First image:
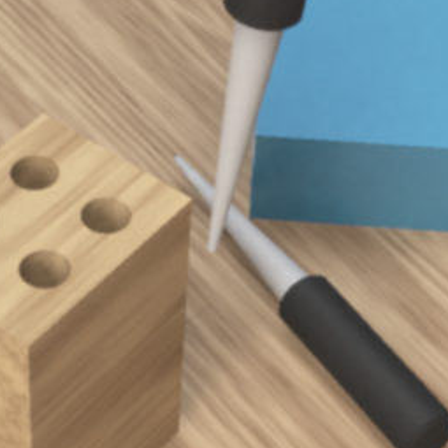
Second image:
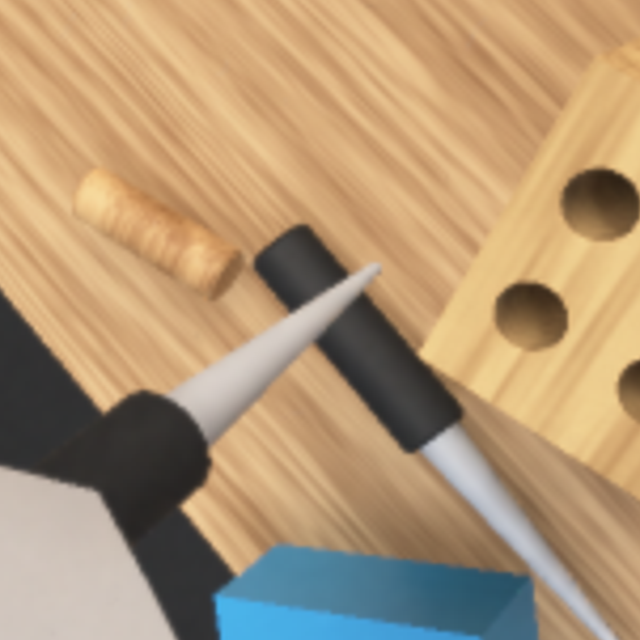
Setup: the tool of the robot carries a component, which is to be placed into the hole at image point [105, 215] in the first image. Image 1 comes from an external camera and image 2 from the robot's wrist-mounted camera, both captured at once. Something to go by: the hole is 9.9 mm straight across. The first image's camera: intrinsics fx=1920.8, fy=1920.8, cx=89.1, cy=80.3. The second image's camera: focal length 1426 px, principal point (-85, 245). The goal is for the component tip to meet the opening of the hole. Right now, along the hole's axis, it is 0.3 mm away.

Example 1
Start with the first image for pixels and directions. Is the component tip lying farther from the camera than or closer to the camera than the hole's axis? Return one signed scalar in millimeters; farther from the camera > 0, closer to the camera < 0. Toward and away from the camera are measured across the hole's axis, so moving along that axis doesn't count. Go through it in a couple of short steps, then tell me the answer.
The first image: tip at (212, 248), hole at (105, 215)
The second image: tip at (375, 268), hole at (530, 316)
Let g be the gap along the axis, d the offset away from the first image's camera, and s the offset to the right in the first image
s ≈ 20.6 mm
In the first image it looks -6.1 mm out along the axis: 0.69 g + 0.72 d - 0.03 s = -6.1
In the second image it looks -18.6 mm across the axis (down is positive): 0.8 d - 0.6 s = -18.6
Solving: g = 0.2 mm, d = -7.8 mm
=> -7.8
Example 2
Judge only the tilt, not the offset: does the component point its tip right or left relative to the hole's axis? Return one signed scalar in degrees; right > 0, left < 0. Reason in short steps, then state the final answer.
Tip at (212, 248)
50 mm back along its center line: (259, 26)
If it were straight, that would be at (225, 50)
The difference has a component of 34.3 px right
At about 5.75 px/mm, that's 34.3 / 5.75 = 6.0 mm
Its tail end leans asin(6.0 / 50) = 7° that way, so its tip points left
=> -7
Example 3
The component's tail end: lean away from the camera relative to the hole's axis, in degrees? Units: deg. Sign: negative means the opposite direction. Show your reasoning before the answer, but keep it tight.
Tip at (212, 248)
50 mm back along its center line: (259, 26)
If it were straight, that would be at (225, 50)
The difference has a component of 30.6 px farther from the camera
At about 3.74 px/mm, that's 30.6 / 3.74 = 8.2 mm
Its tail end leans asin(8.2 / 50) = 9° that way, so its tip points closer to the camera
=> 9
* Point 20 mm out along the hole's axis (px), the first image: (106, 141)
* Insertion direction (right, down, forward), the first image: [0.00, 0.74, 0.67]
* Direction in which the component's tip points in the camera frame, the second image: [0.69, -0.39, 0.62]
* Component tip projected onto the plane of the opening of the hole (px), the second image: (376, 267)
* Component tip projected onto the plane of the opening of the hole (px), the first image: (212, 250)
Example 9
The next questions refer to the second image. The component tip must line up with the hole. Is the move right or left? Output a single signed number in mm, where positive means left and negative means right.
-21.9
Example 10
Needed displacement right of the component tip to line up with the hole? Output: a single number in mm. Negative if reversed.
21.9
